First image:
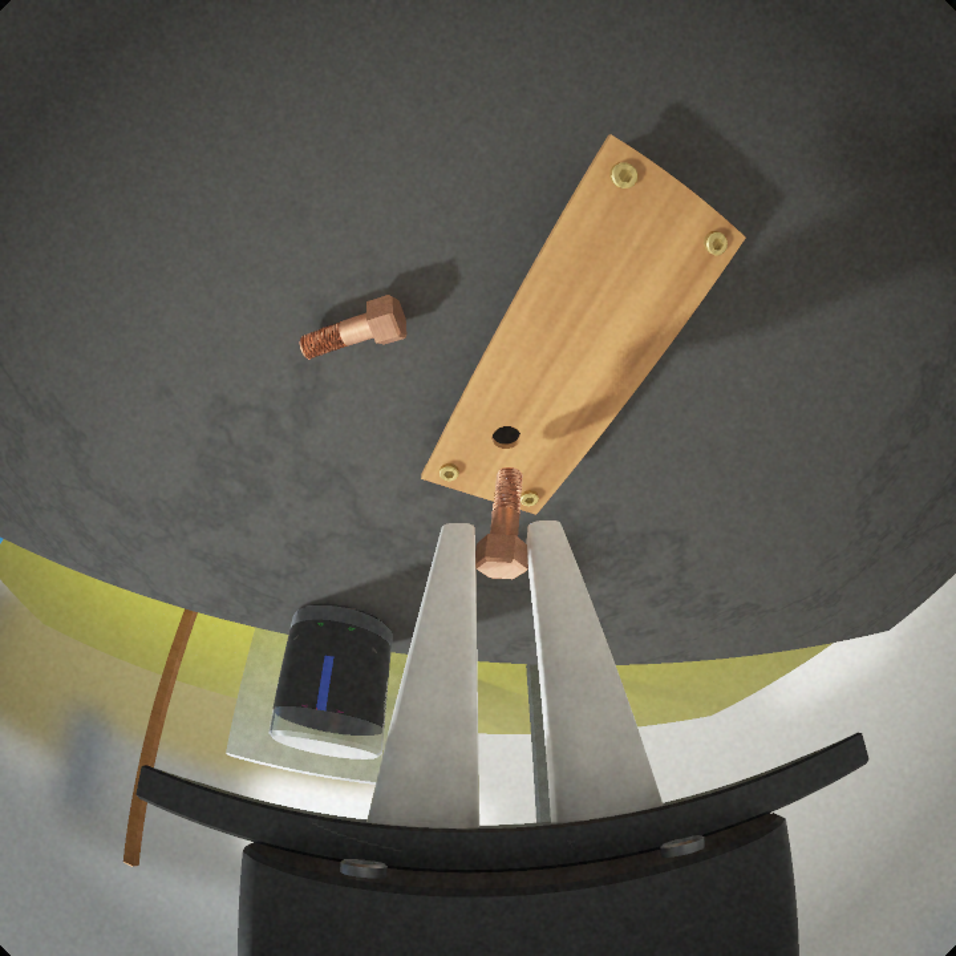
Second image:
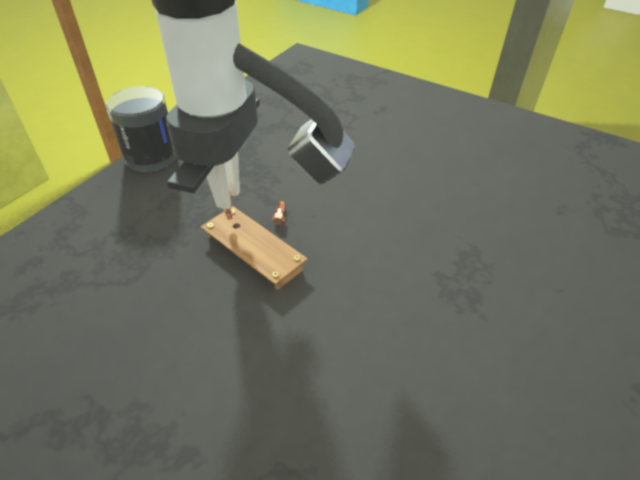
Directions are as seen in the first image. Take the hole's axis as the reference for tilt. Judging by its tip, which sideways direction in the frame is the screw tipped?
Right

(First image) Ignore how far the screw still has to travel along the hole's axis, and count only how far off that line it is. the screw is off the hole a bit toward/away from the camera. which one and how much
away, 4.5 mm

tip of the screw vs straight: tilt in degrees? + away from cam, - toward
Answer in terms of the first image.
-9.8°

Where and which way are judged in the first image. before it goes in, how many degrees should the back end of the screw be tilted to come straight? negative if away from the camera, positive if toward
+9.8°
